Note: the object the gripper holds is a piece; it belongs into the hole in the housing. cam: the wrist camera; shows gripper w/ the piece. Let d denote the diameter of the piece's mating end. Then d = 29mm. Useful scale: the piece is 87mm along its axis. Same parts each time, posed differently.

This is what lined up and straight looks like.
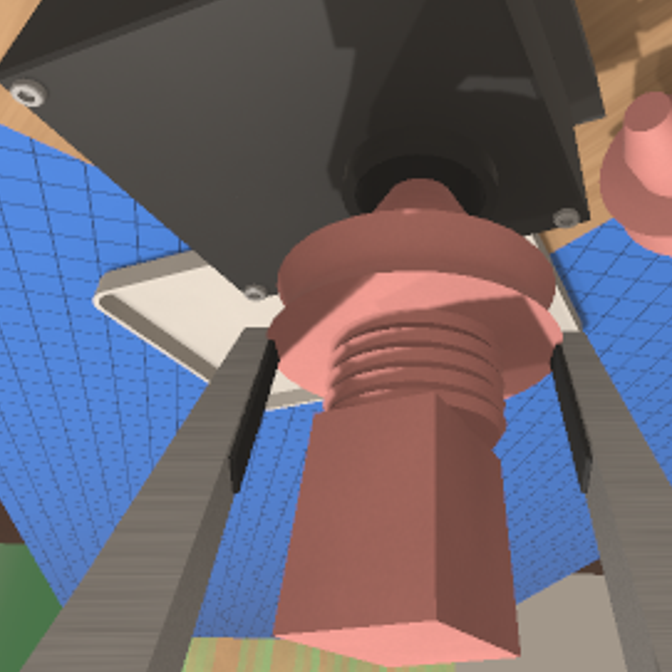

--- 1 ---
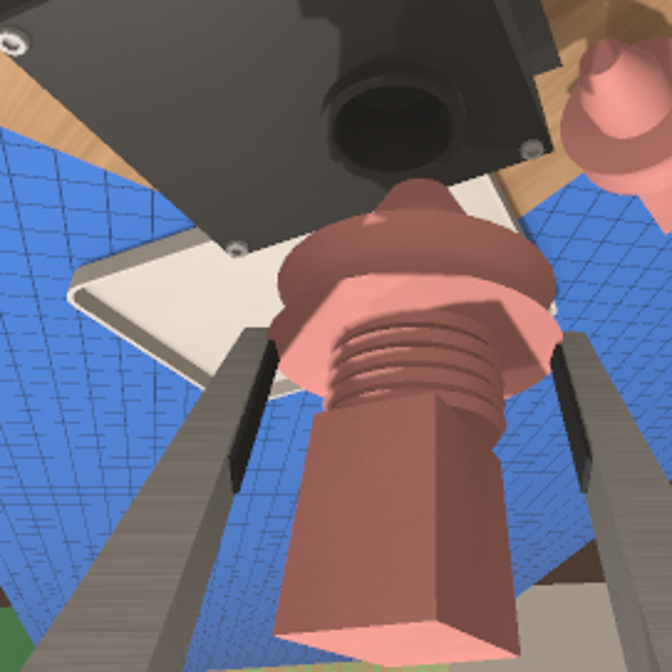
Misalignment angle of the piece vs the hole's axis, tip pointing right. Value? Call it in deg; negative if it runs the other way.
5
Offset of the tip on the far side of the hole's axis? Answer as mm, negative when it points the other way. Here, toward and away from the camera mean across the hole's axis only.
4.0
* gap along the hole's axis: 19.2 mm

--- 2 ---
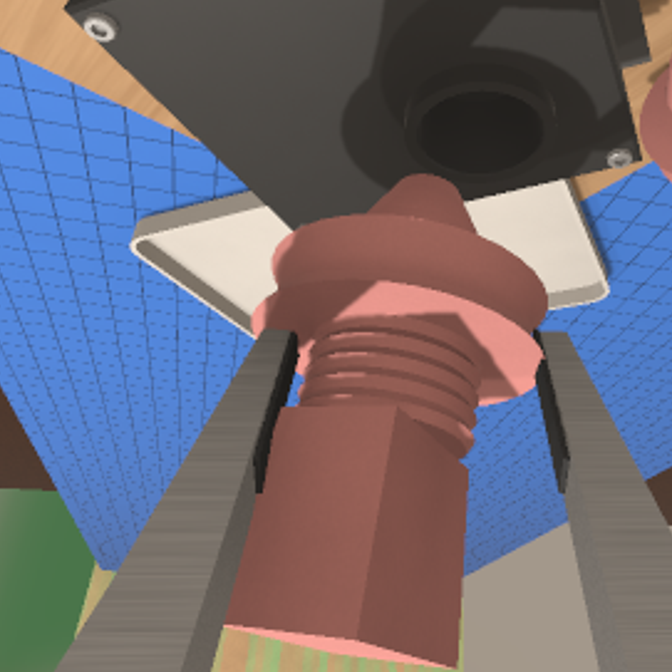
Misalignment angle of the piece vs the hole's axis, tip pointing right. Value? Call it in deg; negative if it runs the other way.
8
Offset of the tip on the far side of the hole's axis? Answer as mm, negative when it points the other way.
4.9
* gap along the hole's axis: 13.2 mm

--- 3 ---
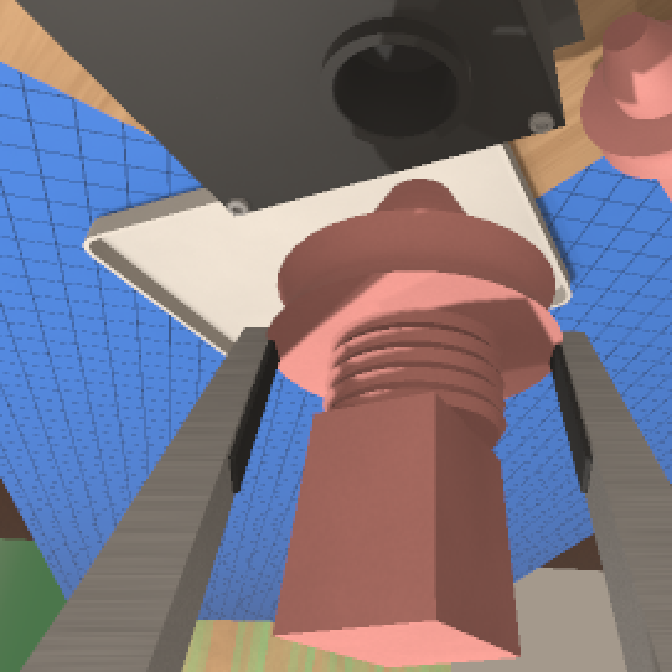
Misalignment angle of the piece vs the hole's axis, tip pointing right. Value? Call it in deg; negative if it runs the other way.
0
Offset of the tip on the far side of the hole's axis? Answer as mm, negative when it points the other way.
13.7
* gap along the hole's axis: 20.8 mm

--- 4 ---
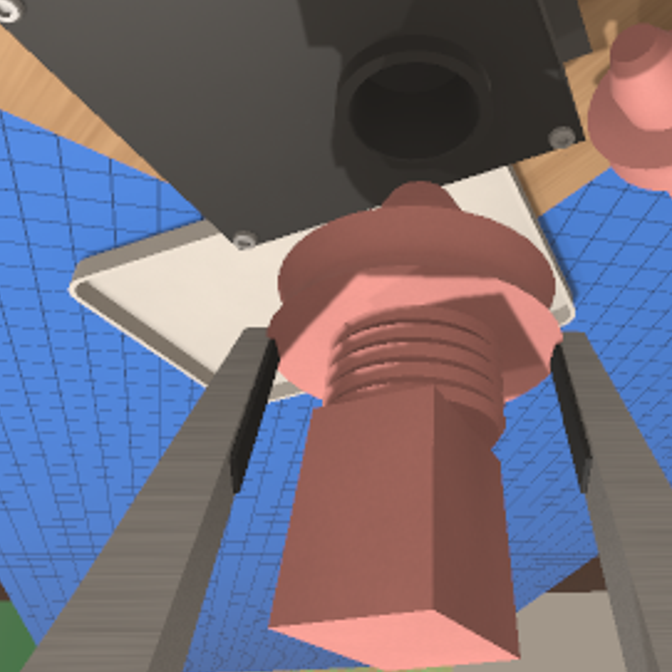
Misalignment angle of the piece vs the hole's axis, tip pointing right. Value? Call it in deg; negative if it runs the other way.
4
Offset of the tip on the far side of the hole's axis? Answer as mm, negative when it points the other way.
17.2
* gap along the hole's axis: 11.9 mm

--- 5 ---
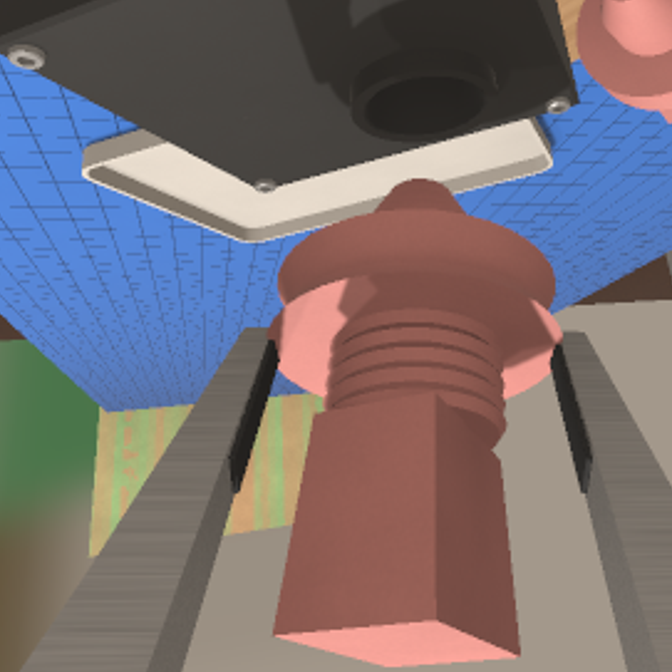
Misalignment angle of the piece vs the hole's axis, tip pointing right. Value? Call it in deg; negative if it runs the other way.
6
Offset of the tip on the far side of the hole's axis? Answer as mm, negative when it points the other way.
1.0
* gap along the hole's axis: 23.2 mm

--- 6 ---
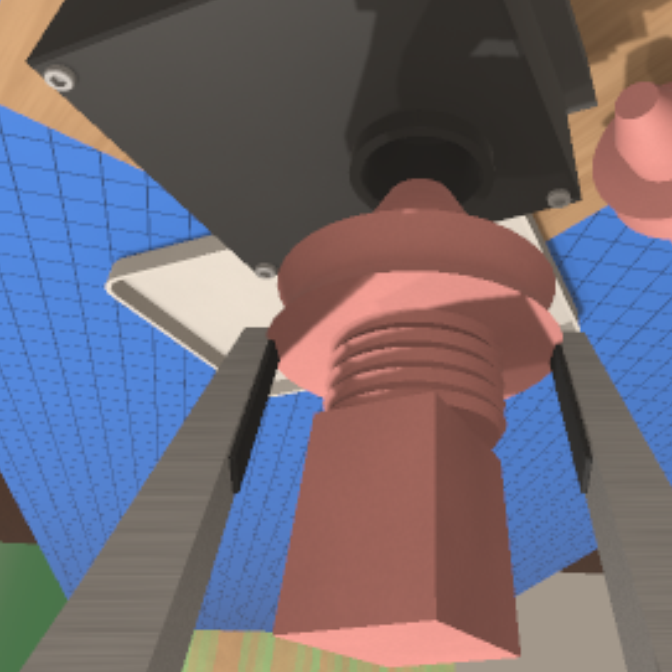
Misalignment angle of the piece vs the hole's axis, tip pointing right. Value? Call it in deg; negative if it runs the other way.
0
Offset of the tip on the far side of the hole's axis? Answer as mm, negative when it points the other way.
-5.5
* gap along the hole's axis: 11.3 mm
